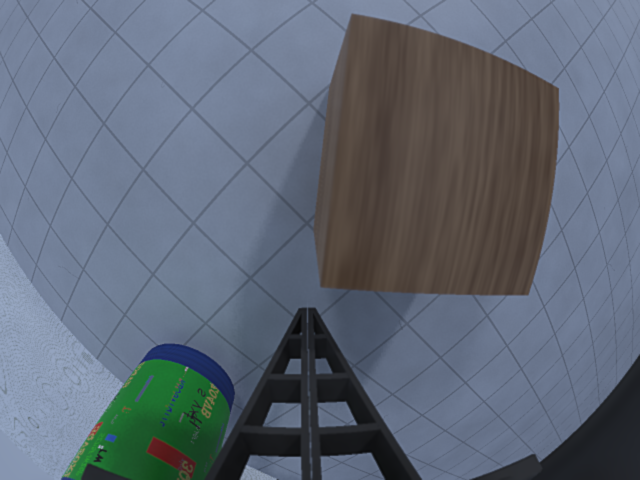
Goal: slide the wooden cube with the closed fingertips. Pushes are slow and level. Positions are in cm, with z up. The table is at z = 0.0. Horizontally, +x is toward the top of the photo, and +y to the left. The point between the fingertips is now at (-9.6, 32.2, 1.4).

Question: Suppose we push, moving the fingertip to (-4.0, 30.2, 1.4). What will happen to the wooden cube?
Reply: It slides, and turns clockwise by about 15° (seen from above).
